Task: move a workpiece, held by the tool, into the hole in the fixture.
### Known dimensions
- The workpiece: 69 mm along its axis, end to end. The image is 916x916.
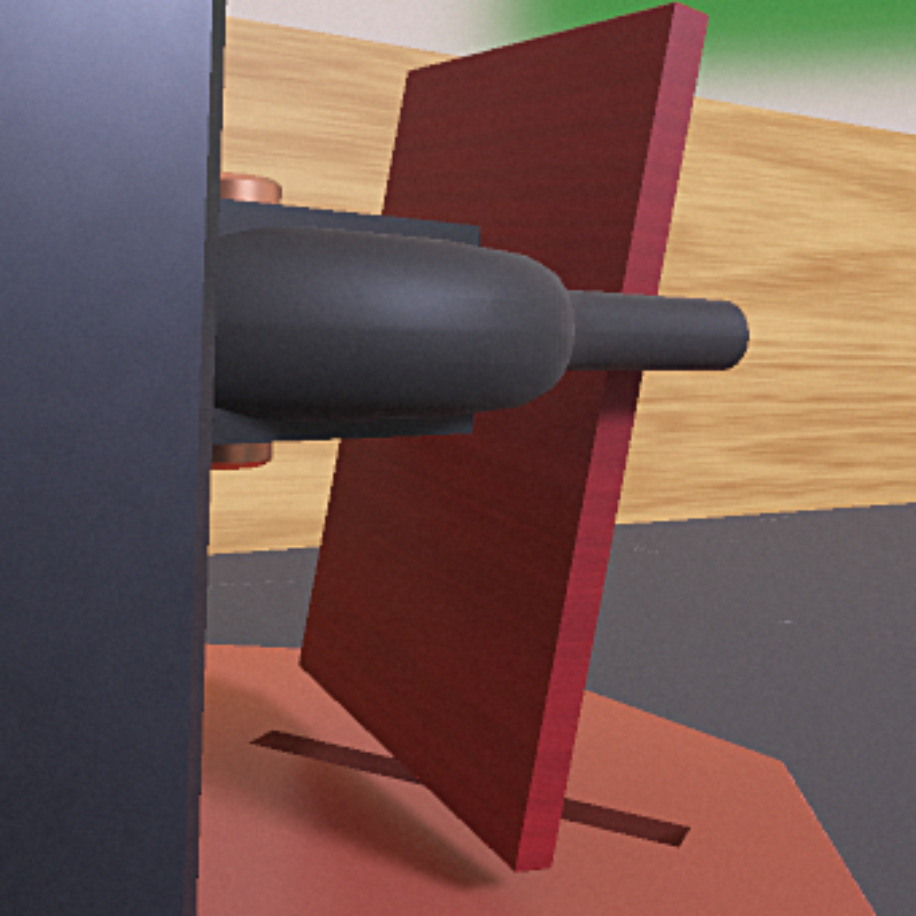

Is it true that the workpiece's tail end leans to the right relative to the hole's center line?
Yes

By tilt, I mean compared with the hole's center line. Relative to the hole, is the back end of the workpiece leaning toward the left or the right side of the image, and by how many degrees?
Toward the right side, 8 degrees

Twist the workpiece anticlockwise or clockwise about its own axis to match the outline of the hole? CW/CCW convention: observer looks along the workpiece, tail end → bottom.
Anticlockwise

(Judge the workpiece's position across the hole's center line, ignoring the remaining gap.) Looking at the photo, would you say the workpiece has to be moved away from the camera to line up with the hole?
Yes

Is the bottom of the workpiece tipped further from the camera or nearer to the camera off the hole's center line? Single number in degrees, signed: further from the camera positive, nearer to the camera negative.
-1

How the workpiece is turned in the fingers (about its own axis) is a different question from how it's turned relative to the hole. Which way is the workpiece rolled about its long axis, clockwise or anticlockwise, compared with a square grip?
Clockwise

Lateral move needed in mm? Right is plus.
5 mm

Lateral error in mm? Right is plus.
-5 mm

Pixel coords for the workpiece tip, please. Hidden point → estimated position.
(402, 750)

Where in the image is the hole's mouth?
(453, 782)

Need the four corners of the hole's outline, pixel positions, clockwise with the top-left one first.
(248, 743), (272, 729), (691, 827), (679, 847)

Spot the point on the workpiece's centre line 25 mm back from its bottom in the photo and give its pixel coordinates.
(449, 493)

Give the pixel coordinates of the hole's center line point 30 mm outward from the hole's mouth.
(464, 478)

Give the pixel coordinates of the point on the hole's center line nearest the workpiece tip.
(454, 741)

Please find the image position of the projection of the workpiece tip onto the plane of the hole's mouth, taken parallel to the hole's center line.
(400, 792)
